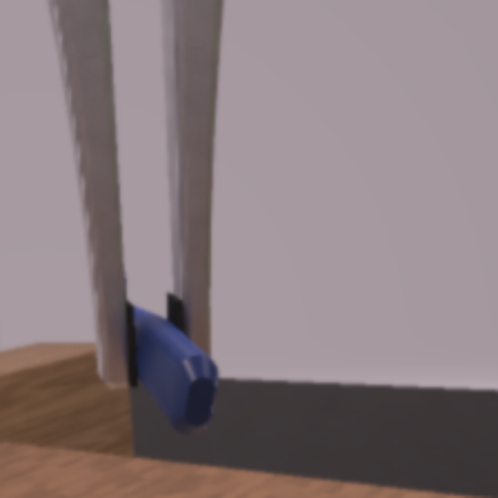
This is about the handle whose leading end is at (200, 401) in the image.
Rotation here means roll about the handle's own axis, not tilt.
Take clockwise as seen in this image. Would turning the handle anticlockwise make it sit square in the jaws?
yes
